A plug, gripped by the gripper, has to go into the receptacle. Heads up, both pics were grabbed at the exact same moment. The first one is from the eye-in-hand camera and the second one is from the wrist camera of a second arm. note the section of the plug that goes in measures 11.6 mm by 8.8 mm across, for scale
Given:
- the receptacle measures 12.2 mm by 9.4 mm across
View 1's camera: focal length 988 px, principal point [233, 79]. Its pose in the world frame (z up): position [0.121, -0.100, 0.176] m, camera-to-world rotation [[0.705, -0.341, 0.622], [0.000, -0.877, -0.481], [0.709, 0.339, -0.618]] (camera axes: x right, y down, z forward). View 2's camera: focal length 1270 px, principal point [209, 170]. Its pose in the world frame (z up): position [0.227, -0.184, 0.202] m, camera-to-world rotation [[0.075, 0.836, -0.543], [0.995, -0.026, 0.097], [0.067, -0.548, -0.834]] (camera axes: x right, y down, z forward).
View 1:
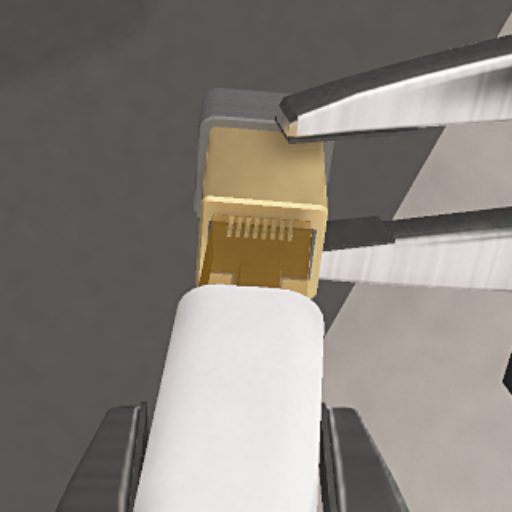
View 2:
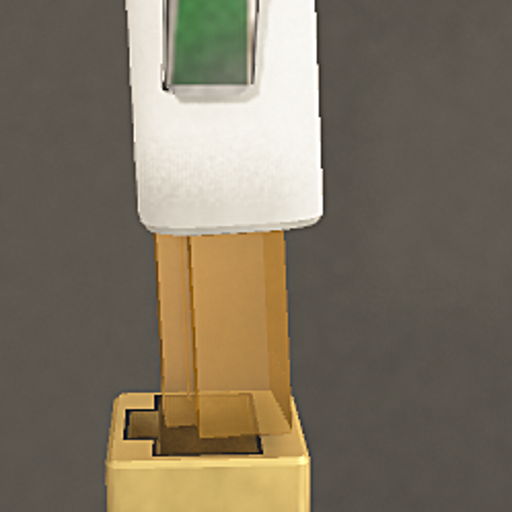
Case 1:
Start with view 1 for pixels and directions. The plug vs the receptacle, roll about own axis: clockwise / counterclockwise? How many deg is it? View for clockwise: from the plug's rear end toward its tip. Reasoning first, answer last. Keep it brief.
Across its tip, its midline runs from [213, 235] to [310, 241]
Matched to the receptacle, that would run from [213, 232] to [310, 244]
So it's rolled about 4° counterclockwise
=> 4° counterclockwise
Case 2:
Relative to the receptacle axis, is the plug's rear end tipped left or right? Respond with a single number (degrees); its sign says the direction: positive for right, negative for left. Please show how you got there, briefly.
Tip at [261, 238]
30 mm back along its center line: [235, 446]
If it were straight, that would be at [256, 440]
The difference has a component of 20.8 px left
At about 10.8 px/mm, that's 20.8 / 10.8 = 1.9 mm
Its rear end leans asin(1.9 / 30) = 4° that way, so its tip points right
=> -4
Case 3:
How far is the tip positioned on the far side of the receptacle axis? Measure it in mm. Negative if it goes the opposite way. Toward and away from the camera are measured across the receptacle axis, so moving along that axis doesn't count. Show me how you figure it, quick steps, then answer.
View 1: tip at [261, 238], receptacle at [260, 251]
View 2: tip at [237, 414], receptacle at [205, 423]
Let g be the gap along the axis, d the offset away from view 1's camera, and s the offset to the right in view 1
s ≈ 0.2 mm
In view 1 it looks -1.5 mm out along the axis: 0.62 g + 0.78 d = -1.5
In view 2 it looks 0.6 mm out along the axis: 0.94 g - 0.03 d - 0.35 s = 0.6
Solving: g = 0.6 mm, d = -2.4 mm
=> -2.4
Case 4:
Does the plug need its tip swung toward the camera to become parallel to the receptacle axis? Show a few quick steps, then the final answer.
Tip at [261, 238]
30 mm back along its center line: [235, 446]
If it were straight, that would be at [256, 440]
The difference has a component of 7.3 px away from the camera
At about 7.55 px/mm, that's 7.3 / 7.55 = 1.0 mm
Its rear end leans asin(1.0 / 30) = 2° that way, so its tip points toward the camera
=> No
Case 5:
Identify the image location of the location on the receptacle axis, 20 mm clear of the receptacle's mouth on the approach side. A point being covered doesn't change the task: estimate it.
[256, 374]
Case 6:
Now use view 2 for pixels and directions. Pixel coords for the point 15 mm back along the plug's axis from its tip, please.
[227, 218]
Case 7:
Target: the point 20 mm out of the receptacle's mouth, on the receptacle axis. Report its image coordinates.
[202, 162]
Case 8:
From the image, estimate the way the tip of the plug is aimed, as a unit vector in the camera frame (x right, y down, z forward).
[0.05, 0.99, 0.10]
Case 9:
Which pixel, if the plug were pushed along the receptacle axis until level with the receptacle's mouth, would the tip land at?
[237, 422]
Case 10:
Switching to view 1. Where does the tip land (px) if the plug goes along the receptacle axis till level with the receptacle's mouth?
[261, 235]
